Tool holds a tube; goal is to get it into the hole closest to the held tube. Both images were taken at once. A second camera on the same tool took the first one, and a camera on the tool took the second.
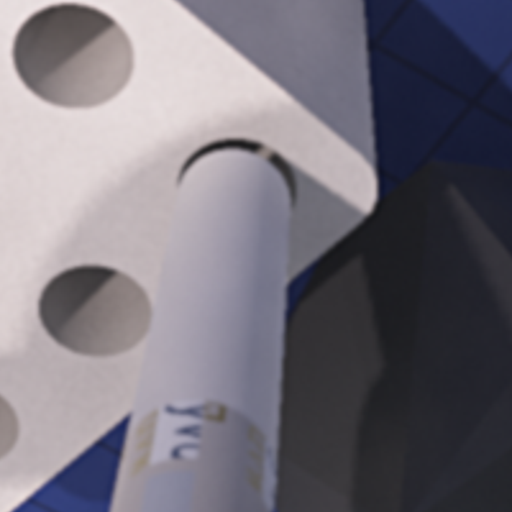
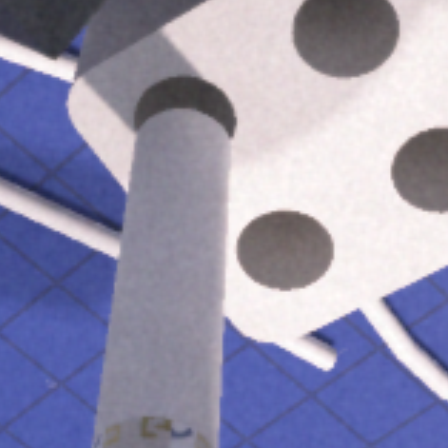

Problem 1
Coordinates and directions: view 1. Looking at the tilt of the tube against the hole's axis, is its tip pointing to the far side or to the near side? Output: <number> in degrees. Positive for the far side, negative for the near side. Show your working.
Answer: If it were straight, the tube would be seen about 37° from end-on
It's seen about 27° from end-on
Its rear end leans 37 - 27 = 10° to the near side, so its tip points to the far side
Answer: +10
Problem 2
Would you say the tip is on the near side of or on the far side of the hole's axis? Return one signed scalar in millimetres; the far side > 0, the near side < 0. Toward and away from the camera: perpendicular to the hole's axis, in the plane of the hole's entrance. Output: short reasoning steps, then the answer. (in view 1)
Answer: View 1: tip at [234, 198], hole at [237, 188]
View 2: tip at [183, 142], hole at [184, 120]
Let g be the gap along the axis, d the offset away from view 1's camera, and s the offset to the right in view 1
s ≈ -0.3 mm
In view 1 it looks 1.1 mm out along the axis: 0.59 g + 0.81 d = 1.1
In view 2 it looks 2.9 mm out along the axis: 0.52 g - 0.84 d - 0.17 s = 2.9
Solving: g = 3.5 mm, d = -1.2 mm
Answer: -1.2
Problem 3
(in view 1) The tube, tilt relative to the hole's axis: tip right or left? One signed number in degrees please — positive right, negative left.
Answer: +2
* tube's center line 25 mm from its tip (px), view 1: [219, 312]
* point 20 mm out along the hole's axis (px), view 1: [230, 299]
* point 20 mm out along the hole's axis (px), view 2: [177, 202]
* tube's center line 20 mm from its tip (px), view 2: [173, 247]
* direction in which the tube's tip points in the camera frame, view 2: [0.08, -0.55, 0.83]
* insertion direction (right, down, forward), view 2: [0.07, -0.41, 0.91]
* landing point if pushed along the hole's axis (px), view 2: [184, 128]
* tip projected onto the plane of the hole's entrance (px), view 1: [235, 180]
